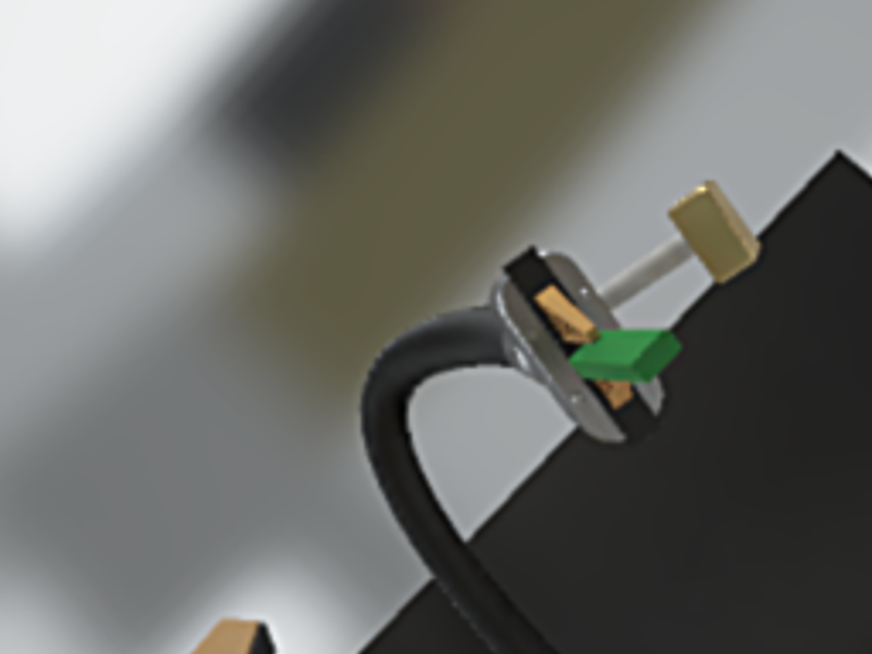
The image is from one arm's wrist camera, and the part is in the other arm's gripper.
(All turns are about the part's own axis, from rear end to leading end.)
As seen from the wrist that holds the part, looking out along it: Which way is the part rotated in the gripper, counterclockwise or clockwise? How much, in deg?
8° clockwise

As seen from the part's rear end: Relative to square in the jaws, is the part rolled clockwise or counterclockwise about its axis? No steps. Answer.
clockwise

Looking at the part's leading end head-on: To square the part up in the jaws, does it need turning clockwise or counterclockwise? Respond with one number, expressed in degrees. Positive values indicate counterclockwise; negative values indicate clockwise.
-8
